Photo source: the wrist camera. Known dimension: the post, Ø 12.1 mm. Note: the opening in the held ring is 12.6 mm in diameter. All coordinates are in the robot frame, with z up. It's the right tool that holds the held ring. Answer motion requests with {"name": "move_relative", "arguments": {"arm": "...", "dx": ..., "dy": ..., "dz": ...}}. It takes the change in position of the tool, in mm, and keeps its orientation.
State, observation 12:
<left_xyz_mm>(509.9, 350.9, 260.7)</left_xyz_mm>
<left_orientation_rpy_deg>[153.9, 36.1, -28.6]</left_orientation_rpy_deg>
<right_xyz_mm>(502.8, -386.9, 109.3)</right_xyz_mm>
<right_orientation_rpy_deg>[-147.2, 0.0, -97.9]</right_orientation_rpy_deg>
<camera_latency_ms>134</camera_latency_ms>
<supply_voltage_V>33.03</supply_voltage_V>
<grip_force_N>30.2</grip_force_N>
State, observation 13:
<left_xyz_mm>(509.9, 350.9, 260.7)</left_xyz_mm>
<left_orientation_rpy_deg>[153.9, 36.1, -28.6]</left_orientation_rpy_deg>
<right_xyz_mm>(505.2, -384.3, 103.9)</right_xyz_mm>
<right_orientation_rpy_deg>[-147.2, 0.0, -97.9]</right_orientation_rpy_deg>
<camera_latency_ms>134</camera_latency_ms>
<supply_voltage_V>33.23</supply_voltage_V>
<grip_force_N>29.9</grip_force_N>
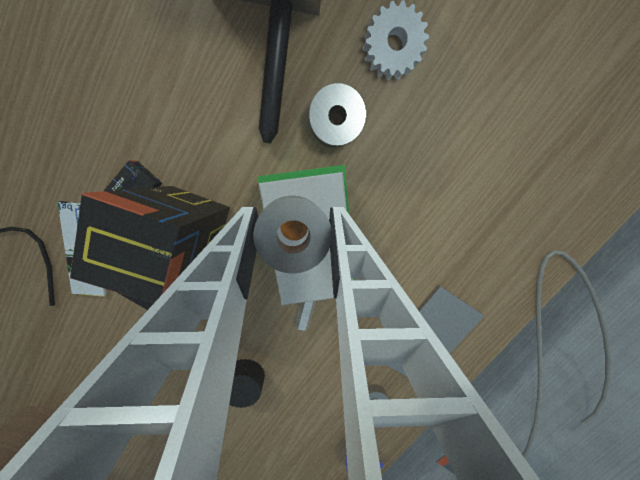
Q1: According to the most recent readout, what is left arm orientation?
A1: [153.9, 36.1, -28.6]

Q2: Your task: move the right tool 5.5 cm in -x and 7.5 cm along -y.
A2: {"name": "move_relative", "arguments": {"arm": "right", "dx": -55.0, "dy": -75.0, "dz": 0.0}}
